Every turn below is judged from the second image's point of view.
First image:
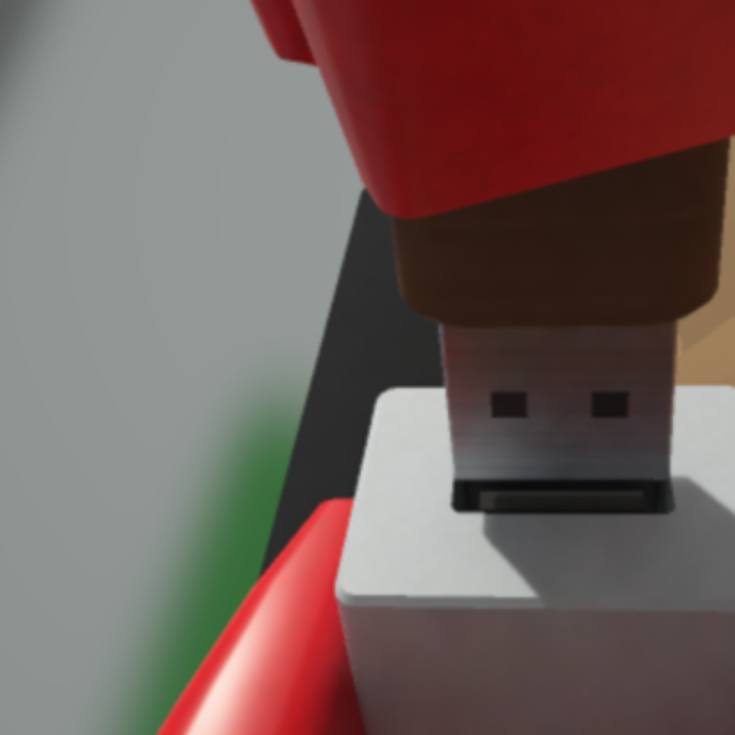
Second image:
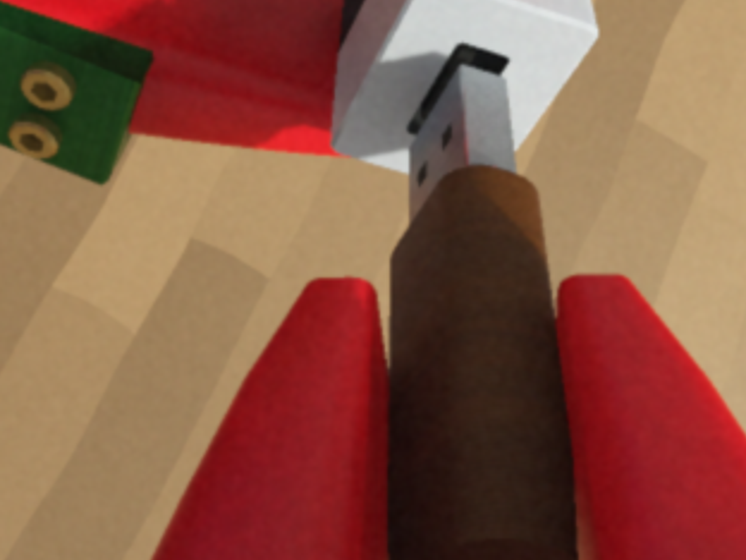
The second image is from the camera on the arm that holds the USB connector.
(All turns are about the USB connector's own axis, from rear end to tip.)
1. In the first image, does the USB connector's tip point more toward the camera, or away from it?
away

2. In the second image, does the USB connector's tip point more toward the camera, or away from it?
away

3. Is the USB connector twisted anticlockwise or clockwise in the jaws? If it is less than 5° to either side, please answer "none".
clockwise
